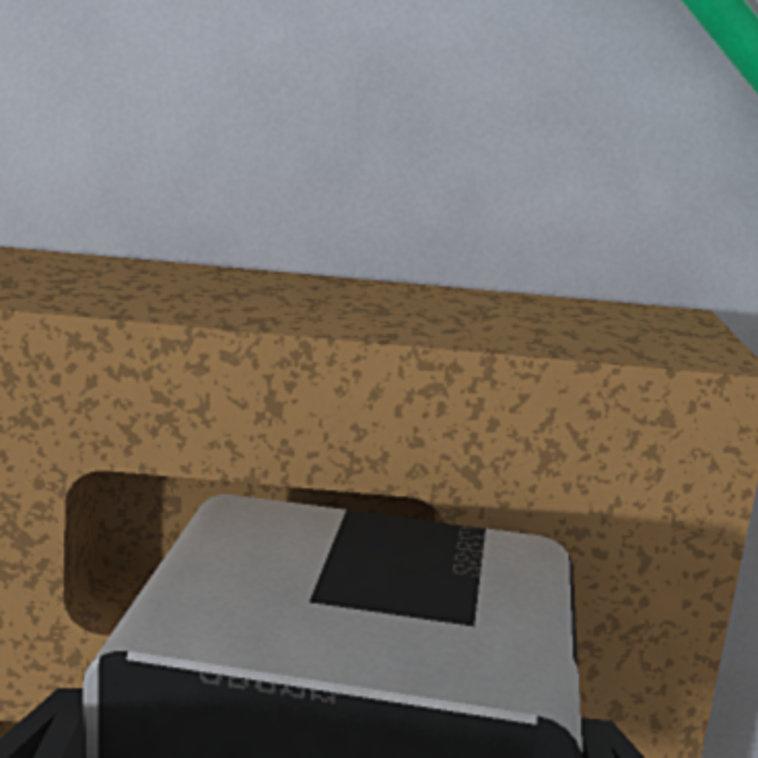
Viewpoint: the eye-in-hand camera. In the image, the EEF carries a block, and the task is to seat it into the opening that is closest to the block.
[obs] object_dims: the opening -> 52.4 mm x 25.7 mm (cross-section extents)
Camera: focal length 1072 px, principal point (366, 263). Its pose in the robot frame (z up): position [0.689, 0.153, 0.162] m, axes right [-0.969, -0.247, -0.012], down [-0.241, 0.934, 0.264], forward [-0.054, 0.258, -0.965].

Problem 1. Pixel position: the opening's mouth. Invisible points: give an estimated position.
(252, 567)

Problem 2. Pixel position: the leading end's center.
(376, 595)

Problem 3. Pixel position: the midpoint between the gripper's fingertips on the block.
(333, 740)

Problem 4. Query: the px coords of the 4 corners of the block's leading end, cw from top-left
(200, 492), (572, 542), (553, 698), (196, 643)

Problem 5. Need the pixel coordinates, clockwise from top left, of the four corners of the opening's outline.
(65, 467), (450, 500), (430, 662), (62, 631)

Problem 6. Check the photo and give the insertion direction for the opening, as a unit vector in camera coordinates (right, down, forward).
[0.01, -0.26, 0.96]

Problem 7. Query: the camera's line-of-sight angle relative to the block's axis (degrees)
32 degrees

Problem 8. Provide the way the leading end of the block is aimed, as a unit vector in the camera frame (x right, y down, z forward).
[0.16, -0.23, 0.96]

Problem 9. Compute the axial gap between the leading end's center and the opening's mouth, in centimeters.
0.41 cm

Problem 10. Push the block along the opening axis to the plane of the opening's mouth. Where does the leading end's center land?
(376, 578)

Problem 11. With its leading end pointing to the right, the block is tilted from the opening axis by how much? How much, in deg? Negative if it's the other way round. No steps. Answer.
+9

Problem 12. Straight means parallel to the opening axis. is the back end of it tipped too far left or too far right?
left

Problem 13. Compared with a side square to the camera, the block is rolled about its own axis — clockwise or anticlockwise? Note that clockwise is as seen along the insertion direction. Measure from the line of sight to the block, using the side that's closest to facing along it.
Anticlockwise

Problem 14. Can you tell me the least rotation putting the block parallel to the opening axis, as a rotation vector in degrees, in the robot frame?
[0, -9, 0]

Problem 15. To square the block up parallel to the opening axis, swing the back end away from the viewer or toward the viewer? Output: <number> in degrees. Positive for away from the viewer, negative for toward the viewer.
+1

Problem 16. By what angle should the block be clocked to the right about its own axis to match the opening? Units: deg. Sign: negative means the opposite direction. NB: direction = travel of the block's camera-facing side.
+2

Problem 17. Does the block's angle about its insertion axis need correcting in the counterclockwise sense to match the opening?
No.

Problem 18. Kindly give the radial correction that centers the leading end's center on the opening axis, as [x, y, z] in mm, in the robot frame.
[17.1, 2.7, 0.0]

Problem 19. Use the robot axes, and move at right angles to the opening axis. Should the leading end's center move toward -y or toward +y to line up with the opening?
+y

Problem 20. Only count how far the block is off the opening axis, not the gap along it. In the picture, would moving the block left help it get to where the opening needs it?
Yes

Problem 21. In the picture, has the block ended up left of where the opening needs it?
No

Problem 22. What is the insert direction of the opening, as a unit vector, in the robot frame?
[0.00, 0.00, -1.00]
